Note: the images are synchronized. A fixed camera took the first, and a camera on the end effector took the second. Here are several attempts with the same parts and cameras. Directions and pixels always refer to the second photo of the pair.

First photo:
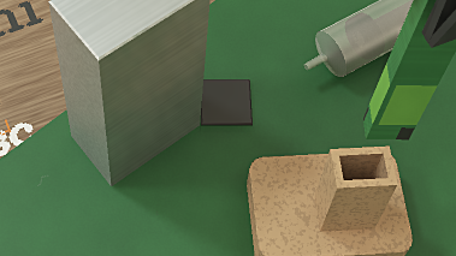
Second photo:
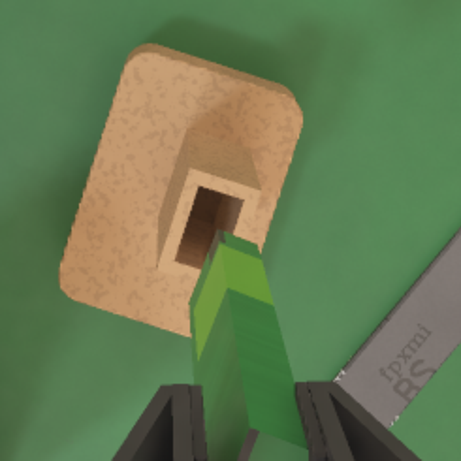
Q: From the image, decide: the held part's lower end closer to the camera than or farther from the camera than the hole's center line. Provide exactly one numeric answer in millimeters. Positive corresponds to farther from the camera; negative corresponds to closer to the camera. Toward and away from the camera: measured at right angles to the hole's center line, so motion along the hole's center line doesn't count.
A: -0.6

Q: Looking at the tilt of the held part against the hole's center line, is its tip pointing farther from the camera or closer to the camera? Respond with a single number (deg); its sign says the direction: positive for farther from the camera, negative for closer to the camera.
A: 1

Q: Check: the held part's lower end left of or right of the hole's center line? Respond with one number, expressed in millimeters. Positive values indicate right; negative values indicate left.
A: 1.5

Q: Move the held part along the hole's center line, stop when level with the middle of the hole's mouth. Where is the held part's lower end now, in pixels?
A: (216, 226)

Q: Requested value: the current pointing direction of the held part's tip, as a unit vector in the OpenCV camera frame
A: [-0.01, -0.01, 1.00]

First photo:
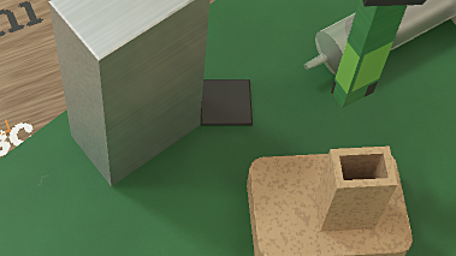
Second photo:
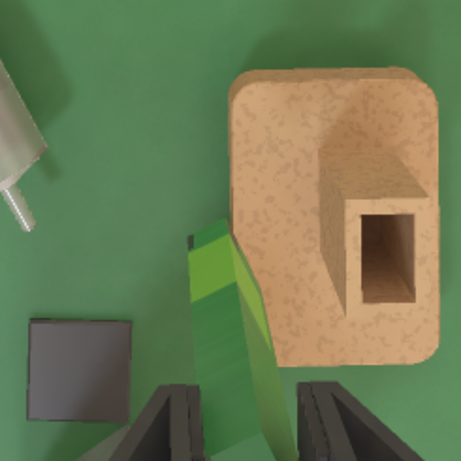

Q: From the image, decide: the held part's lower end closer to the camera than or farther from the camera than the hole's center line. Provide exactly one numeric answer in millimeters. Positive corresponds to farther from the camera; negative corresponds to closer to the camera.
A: -9.2

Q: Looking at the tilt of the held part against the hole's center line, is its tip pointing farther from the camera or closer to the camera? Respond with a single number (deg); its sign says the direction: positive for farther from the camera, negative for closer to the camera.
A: 0

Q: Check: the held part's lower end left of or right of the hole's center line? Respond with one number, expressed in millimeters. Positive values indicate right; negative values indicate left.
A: -26.2

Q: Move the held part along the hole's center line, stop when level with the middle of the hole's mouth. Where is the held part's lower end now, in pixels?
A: (223, 259)

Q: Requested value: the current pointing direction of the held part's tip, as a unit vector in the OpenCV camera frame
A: [-0.01, -0.04, 1.00]

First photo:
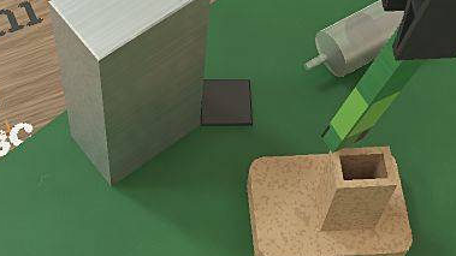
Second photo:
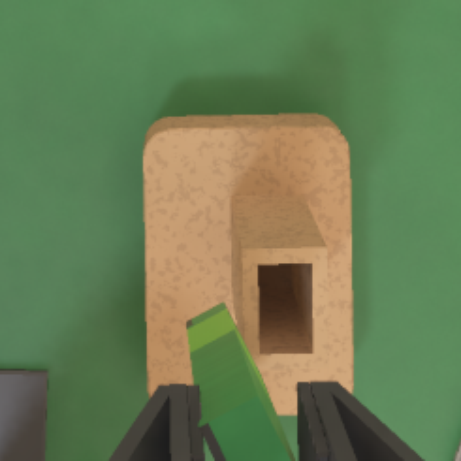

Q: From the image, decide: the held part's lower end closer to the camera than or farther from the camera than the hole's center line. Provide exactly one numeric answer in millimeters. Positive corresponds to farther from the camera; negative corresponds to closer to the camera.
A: 3.8

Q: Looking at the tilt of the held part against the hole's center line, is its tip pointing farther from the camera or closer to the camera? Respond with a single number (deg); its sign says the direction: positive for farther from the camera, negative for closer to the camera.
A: 10

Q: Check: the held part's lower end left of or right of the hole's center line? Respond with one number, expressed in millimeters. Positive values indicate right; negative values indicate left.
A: -11.5

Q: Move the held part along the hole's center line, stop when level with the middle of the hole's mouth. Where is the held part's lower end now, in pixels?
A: (222, 345)

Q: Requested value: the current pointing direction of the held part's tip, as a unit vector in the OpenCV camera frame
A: [-0.01, 0.17, 0.99]

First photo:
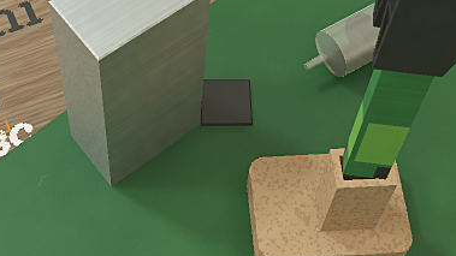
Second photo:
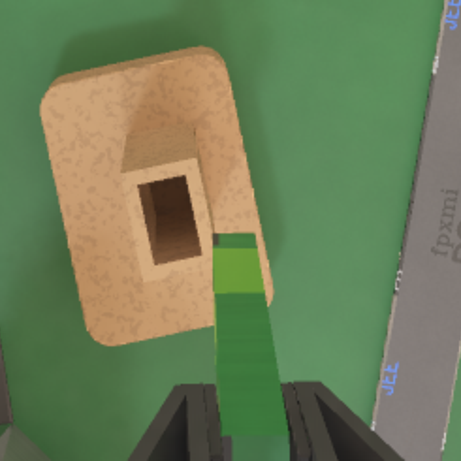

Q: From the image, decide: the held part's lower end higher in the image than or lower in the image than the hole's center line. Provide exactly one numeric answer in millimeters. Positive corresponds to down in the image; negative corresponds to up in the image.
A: 3.4

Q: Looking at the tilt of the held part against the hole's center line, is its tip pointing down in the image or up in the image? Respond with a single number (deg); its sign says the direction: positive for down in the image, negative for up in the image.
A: 0

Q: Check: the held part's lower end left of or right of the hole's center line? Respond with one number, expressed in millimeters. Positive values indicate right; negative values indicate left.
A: 10.7

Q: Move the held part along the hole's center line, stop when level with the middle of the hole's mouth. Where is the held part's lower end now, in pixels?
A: (228, 238)

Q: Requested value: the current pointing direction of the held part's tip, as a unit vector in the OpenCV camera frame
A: [0.01, -0.01, 1.00]

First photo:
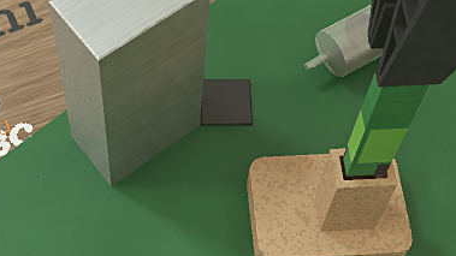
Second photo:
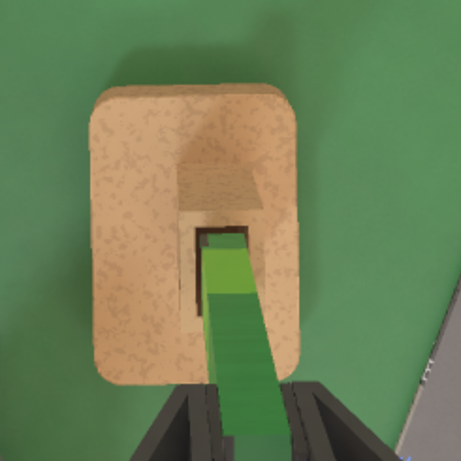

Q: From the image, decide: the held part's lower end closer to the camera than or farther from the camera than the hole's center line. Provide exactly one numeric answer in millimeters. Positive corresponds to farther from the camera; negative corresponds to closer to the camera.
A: 0.0

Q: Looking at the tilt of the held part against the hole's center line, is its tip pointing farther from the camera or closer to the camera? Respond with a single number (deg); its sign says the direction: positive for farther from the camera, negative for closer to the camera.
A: 0

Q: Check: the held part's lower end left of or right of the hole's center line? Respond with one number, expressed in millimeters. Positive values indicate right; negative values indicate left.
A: 0.0

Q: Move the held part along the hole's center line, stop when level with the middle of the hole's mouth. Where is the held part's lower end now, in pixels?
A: (222, 271)

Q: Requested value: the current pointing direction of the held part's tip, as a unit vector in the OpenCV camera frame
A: [-0.01, -0.01, 1.00]

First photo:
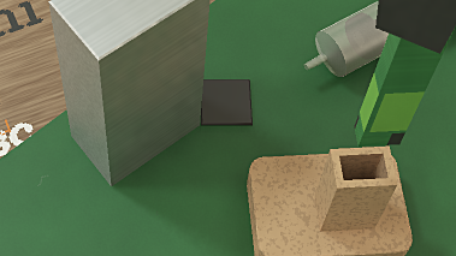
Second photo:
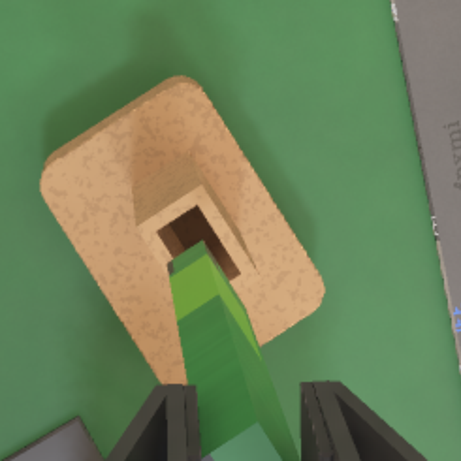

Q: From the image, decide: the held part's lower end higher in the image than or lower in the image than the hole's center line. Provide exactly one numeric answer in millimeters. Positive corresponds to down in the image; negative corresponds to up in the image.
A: 0.1

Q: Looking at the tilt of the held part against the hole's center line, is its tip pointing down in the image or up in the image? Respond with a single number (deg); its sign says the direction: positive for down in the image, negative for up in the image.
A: 0

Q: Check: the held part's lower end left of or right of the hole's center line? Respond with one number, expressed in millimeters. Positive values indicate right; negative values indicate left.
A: -0.4

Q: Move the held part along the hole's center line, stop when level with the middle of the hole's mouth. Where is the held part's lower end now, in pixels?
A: (196, 253)

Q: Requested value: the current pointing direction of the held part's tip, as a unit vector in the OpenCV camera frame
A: [-0.05, 0.02, 1.00]
